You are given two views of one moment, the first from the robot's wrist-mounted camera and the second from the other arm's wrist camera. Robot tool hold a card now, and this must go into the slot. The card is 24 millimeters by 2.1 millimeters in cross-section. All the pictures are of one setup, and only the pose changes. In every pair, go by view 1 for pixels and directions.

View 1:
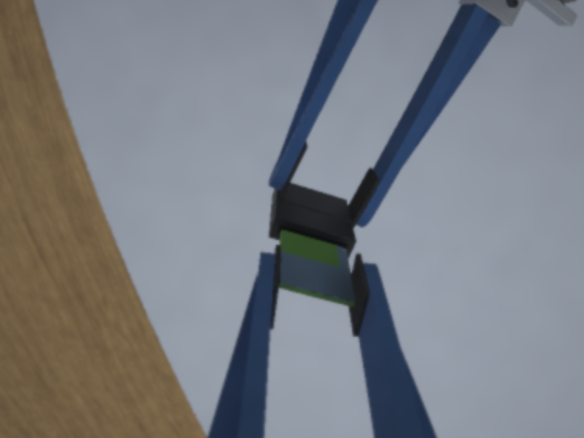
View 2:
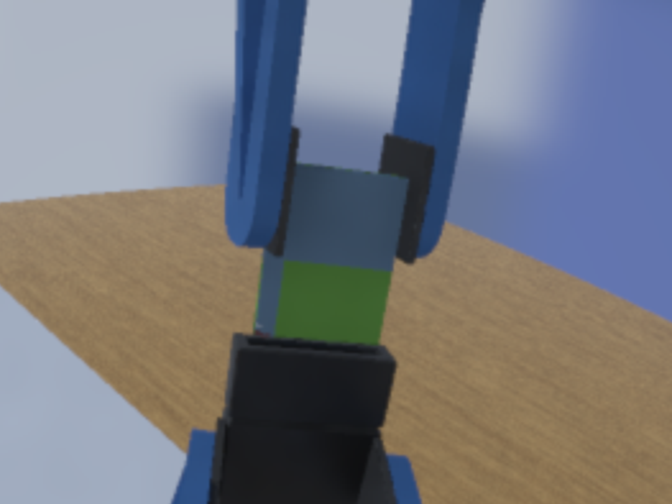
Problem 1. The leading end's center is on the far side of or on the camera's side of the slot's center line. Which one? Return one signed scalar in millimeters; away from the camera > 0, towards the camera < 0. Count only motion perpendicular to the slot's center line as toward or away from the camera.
0
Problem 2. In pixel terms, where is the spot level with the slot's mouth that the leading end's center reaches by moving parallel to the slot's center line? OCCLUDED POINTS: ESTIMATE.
[313, 239]

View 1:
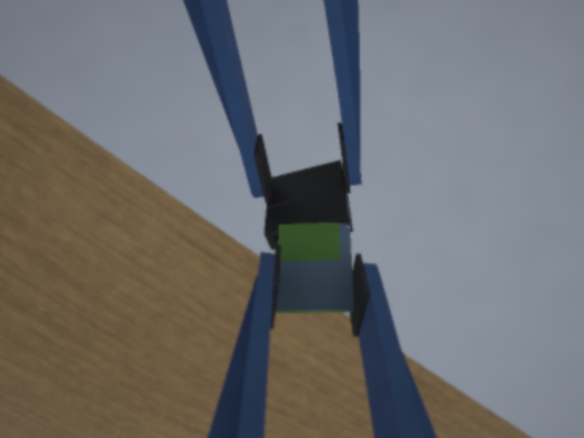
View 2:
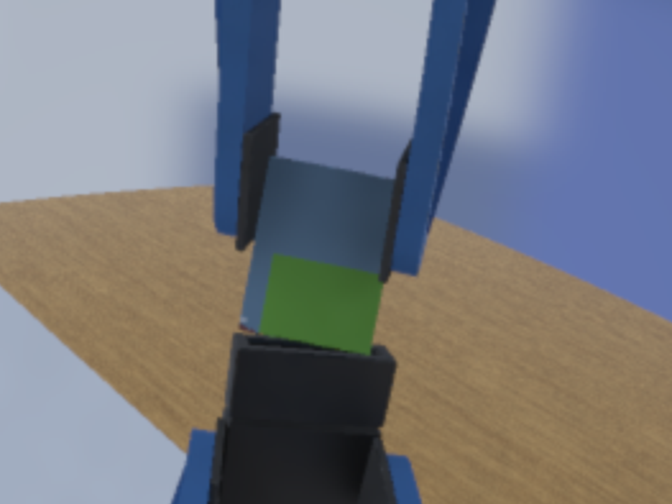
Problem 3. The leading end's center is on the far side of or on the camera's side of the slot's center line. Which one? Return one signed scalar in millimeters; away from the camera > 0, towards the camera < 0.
-6
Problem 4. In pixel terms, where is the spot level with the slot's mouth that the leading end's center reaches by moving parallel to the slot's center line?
[314, 220]

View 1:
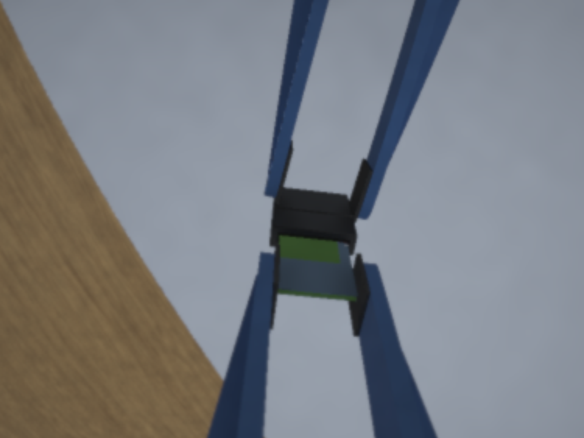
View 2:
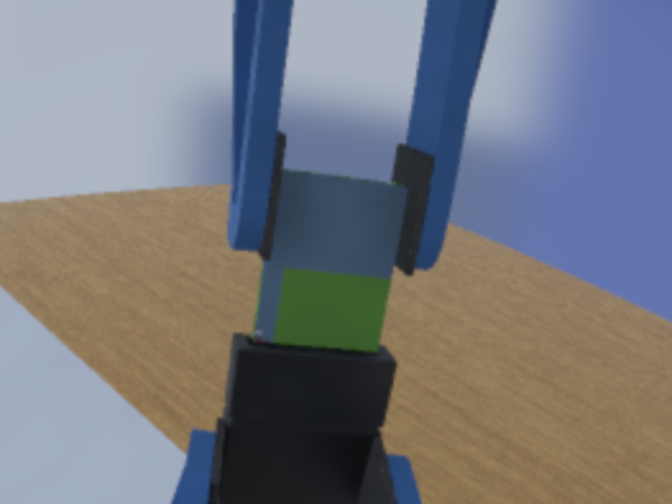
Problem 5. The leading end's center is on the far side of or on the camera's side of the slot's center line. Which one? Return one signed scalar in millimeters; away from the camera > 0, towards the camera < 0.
0
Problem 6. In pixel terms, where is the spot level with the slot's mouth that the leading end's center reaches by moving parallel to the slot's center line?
[313, 241]

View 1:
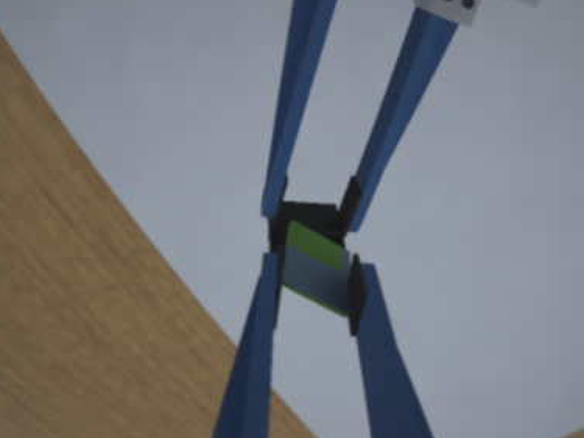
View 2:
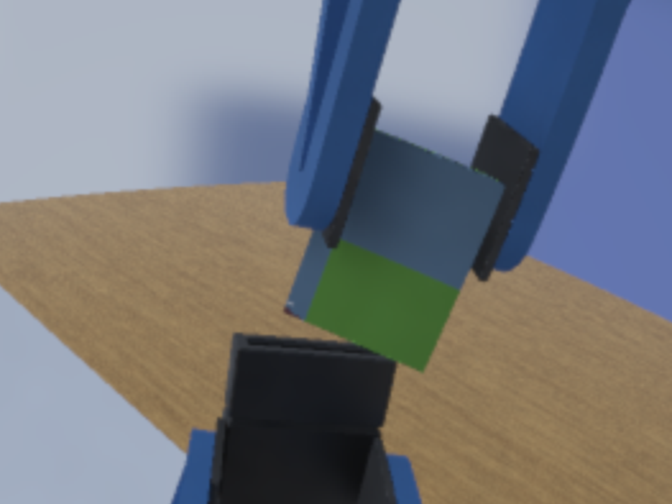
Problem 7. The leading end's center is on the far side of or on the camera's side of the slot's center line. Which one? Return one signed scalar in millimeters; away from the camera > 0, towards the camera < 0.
-21
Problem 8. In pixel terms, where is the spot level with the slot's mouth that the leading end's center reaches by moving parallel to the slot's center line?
[317, 220]

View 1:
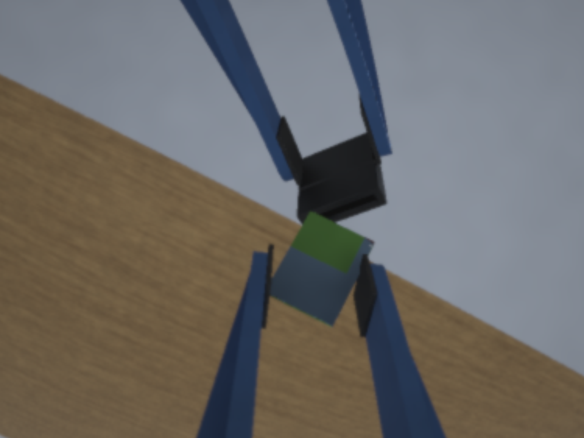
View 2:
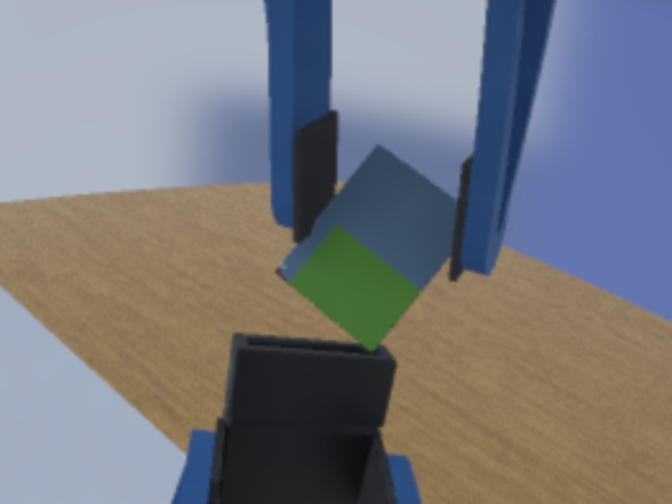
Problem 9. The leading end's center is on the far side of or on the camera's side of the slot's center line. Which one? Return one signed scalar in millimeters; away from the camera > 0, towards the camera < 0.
2
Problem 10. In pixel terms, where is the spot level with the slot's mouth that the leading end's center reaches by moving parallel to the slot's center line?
[341, 215]
